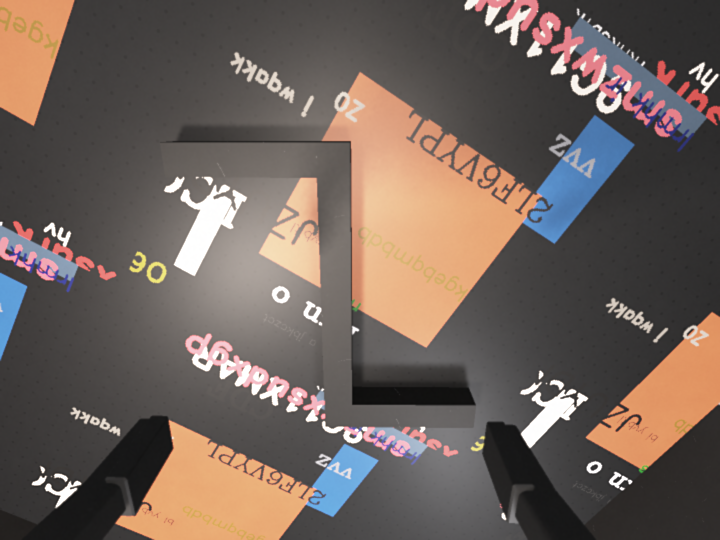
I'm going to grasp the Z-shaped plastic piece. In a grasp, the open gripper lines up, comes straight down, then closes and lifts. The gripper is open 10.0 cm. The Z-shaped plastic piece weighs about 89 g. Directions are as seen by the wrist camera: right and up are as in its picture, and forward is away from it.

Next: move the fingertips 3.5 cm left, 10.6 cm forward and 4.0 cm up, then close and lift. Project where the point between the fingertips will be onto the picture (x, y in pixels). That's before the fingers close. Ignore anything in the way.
[282, 292]

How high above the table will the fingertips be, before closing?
0.7 cm

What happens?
It's held firmly, and lifts cleanly.

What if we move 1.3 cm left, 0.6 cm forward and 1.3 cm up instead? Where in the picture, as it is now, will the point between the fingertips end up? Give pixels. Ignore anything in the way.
[290, 389]

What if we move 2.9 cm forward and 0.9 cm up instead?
[333, 381]

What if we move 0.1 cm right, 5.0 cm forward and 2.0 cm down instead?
[338, 433]

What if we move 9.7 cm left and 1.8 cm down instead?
[24, 491]
